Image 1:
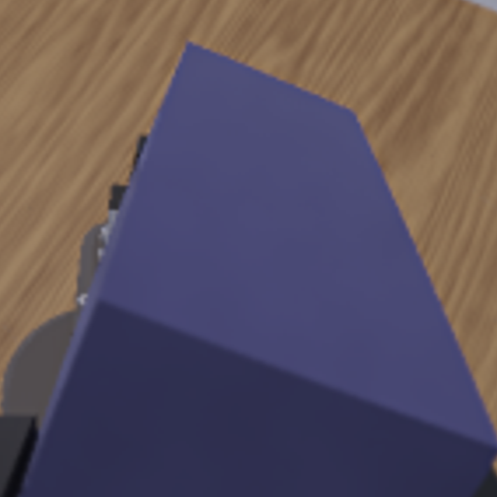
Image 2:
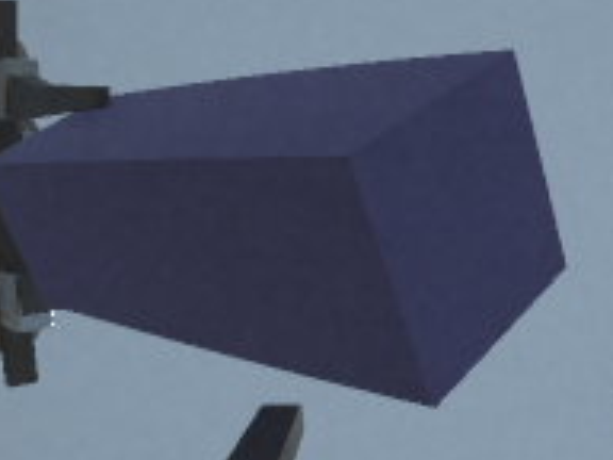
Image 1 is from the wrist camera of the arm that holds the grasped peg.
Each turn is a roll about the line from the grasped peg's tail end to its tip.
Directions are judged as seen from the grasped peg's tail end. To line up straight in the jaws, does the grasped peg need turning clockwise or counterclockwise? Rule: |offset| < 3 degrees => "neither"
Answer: Counterclockwise
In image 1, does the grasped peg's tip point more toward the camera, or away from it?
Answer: Away
